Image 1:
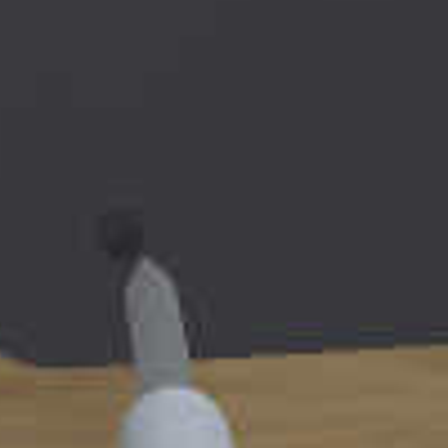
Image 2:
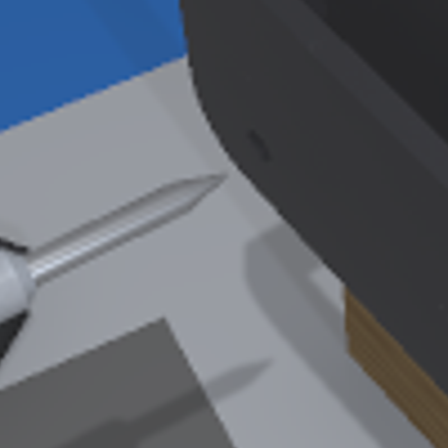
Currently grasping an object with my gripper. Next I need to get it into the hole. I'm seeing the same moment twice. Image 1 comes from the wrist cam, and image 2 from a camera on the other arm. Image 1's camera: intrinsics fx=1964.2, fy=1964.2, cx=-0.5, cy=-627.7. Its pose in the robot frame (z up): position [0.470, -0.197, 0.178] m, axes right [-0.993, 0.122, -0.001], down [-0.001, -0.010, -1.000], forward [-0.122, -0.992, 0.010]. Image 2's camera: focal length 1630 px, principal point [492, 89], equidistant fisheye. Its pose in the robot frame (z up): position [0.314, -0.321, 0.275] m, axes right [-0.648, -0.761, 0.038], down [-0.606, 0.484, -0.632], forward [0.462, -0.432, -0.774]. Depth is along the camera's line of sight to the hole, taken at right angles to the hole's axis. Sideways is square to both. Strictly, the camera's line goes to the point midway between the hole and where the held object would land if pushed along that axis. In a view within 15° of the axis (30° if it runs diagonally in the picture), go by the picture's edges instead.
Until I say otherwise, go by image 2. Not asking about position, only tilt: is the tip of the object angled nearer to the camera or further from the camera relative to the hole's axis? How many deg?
nearer, 4 deg

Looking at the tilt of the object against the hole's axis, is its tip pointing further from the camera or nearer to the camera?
nearer

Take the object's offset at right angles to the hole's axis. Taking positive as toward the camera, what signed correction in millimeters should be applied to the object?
-1 mm

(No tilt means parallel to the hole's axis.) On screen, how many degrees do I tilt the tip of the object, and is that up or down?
6°, up
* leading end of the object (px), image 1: [145, 260]
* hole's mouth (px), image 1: [119, 234]
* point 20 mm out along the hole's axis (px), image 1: [160, 330]
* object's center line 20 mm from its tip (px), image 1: [162, 365]
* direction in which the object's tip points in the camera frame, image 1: [0.00, 0.00, 1.00]
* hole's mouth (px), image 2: [259, 146]
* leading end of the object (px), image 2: [225, 175]
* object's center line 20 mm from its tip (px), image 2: [96, 238]
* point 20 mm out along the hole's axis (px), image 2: [140, 220]
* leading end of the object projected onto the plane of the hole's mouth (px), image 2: [264, 151]
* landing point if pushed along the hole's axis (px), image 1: [132, 231]

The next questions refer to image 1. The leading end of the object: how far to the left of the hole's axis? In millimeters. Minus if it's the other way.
-1
